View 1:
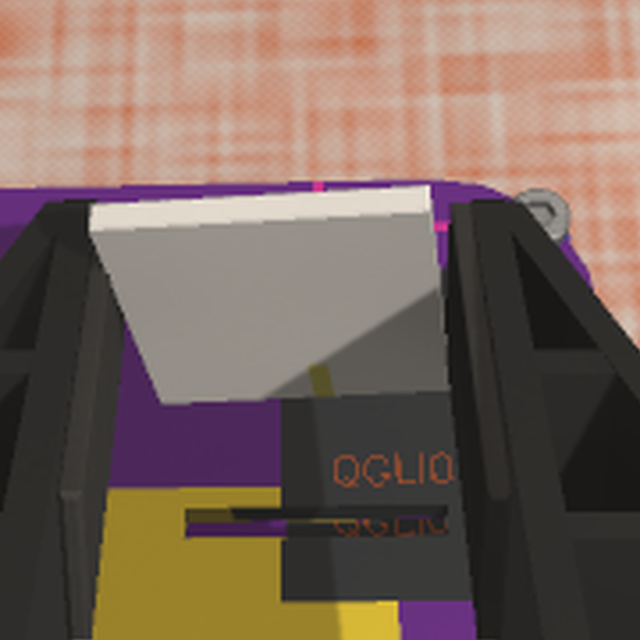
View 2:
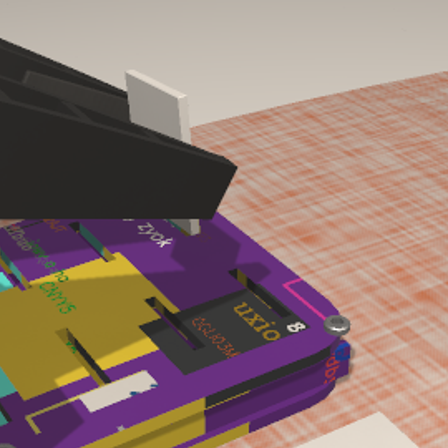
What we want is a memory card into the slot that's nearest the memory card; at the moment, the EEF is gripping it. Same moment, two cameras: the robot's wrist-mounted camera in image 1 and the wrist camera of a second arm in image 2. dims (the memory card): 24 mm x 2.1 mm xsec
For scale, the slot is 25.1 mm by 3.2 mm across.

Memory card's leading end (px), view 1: (305, 386)
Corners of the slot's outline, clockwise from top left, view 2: (143, 299), (154, 296), (205, 346), (194, 350)

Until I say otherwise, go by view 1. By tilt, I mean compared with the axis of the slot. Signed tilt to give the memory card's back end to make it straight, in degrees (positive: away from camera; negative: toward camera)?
+2°

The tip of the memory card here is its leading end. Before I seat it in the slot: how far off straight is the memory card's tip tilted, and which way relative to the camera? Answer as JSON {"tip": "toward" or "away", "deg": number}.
{"tip": "away", "deg": 2}
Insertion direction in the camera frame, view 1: [0.04, 0.48, 0.88]
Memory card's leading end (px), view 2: (169, 215)
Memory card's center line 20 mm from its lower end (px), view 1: (277, 281)
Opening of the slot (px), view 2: (173, 322)
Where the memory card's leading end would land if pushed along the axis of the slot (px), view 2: (173, 322)
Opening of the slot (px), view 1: (316, 521)
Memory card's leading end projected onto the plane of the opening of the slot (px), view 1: (315, 521)
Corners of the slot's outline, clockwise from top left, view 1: (184, 508), (447, 504), (449, 535), (183, 539)
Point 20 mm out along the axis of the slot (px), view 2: (170, 251)
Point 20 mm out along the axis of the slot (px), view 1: (309, 434)
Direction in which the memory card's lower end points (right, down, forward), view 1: [0.11, 0.43, 0.89]

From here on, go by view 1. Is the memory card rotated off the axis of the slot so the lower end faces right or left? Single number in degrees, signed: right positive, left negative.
4

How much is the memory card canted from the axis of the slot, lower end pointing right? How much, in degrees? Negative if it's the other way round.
4
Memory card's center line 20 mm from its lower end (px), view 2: (160, 134)

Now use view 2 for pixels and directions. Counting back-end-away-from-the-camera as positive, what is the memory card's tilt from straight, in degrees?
2 degrees

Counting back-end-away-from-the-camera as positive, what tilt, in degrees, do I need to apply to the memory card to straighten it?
-2 degrees
